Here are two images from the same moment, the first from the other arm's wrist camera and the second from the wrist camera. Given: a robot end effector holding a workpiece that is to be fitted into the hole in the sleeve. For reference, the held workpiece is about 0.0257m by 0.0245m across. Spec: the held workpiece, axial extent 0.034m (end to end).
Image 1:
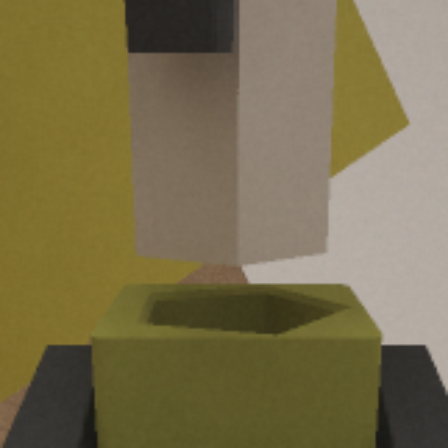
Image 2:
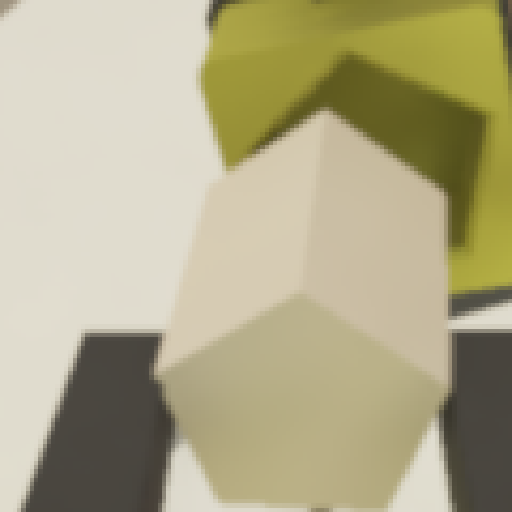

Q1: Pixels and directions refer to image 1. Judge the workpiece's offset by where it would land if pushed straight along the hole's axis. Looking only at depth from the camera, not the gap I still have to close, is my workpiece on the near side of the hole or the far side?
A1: It's on the far side.
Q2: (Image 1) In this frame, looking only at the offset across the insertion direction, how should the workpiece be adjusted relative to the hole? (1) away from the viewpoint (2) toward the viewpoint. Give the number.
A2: 2
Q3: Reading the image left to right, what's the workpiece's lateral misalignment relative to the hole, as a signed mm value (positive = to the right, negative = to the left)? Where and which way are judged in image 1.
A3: -0.9 mm
